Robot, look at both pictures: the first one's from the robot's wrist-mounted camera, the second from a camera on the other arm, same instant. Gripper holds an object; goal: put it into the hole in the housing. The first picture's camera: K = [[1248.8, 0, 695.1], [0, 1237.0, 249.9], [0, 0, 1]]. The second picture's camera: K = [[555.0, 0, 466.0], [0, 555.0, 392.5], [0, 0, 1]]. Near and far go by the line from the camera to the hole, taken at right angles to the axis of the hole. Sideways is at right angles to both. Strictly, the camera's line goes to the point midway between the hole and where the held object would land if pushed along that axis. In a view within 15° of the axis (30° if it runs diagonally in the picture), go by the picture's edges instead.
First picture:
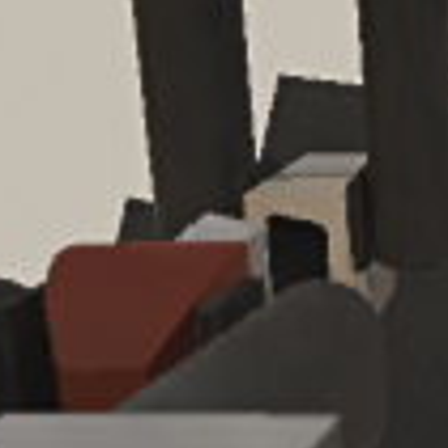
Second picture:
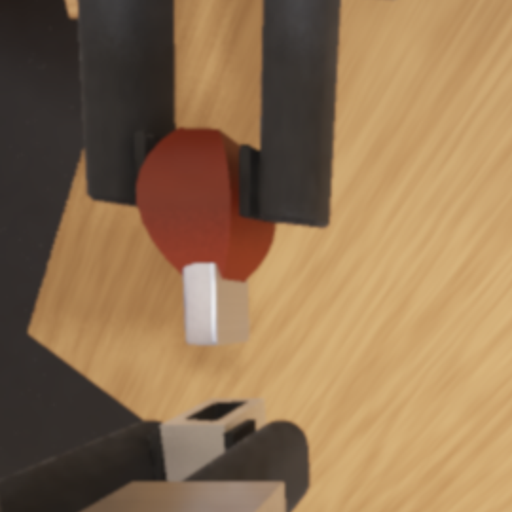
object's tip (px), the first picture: (241, 279)
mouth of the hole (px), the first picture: (300, 277)
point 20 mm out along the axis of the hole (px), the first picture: (267, 313)
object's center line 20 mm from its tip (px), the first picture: (192, 333)
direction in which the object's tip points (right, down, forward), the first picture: [-0.06, -0.30, 0.95]
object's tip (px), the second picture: (217, 342)
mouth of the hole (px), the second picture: (216, 410)
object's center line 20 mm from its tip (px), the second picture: (215, 253)
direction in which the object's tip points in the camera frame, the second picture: [-0.03, 0.99, 0.14]
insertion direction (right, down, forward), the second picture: [0.00, 0.97, 0.23]
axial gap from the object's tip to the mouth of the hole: 17.1 mm
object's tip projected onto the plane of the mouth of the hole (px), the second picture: (225, 414)
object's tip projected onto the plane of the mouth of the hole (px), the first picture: (272, 251)
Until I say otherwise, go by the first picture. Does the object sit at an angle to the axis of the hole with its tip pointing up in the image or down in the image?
up
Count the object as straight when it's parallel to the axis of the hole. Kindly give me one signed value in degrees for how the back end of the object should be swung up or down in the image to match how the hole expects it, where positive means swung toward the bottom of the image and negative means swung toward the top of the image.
-5°
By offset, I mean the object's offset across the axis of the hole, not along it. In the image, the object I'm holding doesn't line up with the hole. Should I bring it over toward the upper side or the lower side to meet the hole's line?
lower
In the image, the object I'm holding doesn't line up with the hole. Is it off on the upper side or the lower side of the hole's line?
upper
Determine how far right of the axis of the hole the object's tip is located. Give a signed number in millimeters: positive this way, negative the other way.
-3.7
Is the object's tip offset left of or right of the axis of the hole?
left
